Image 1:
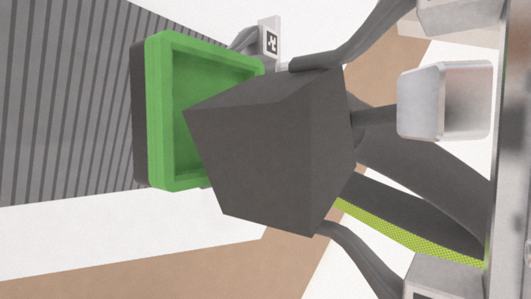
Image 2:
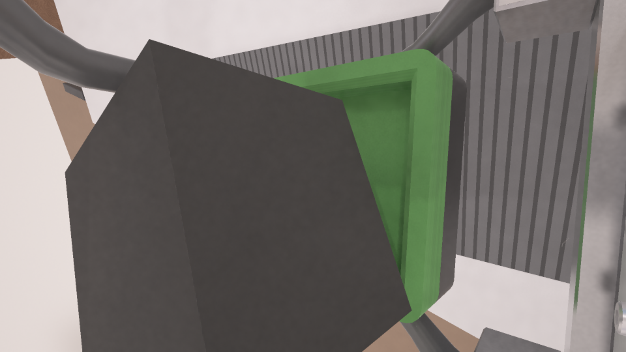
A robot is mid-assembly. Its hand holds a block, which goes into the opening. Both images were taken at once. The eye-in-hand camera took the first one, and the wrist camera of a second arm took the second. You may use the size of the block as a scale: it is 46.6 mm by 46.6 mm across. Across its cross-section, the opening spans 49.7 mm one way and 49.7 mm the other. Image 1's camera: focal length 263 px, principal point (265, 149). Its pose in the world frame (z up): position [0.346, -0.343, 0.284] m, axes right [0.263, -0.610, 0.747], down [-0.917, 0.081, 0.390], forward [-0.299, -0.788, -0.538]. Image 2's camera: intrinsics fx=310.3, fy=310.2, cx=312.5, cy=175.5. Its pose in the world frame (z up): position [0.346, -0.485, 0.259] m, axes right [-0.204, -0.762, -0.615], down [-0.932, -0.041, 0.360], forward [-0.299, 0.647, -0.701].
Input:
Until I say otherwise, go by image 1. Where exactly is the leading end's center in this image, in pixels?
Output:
(240, 140)
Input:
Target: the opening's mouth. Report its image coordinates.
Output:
(223, 116)
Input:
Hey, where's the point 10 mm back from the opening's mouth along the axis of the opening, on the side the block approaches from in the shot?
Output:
(239, 115)
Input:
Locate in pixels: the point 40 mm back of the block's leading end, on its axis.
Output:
(322, 142)
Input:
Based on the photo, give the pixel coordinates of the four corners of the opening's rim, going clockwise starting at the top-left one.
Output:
(175, 47), (257, 71), (257, 163), (178, 176)
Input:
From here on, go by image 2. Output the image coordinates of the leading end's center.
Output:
(299, 224)
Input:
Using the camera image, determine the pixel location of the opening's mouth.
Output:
(318, 179)
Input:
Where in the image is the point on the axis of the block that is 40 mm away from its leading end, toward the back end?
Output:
(128, 256)
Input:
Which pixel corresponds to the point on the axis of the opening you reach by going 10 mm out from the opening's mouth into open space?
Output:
(293, 180)
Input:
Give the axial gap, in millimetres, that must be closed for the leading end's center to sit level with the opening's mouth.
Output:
9 mm
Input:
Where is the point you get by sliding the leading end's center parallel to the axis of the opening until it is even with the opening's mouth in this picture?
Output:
(321, 220)
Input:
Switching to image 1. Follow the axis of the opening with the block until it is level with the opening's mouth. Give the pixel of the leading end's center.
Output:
(226, 140)
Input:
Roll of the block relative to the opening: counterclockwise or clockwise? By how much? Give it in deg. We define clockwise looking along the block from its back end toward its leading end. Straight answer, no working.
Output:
counterclockwise, 24°
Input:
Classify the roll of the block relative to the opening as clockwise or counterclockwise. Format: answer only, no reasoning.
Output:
counterclockwise
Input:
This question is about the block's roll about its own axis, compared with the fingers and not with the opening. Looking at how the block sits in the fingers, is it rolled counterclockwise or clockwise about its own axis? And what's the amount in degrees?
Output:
counterclockwise, 24°
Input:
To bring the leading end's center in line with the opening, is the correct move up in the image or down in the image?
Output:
up
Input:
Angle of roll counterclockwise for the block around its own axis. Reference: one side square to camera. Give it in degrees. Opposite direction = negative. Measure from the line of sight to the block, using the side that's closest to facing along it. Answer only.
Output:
27
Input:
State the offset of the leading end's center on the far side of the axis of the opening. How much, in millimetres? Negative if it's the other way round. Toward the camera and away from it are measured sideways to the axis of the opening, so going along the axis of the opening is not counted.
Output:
2
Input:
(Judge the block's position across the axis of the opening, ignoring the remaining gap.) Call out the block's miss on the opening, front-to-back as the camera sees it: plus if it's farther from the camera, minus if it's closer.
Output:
+2 mm
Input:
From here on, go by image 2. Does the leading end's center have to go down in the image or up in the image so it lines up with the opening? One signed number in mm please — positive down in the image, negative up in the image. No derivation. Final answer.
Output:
-11
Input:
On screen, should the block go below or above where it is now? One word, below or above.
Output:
above
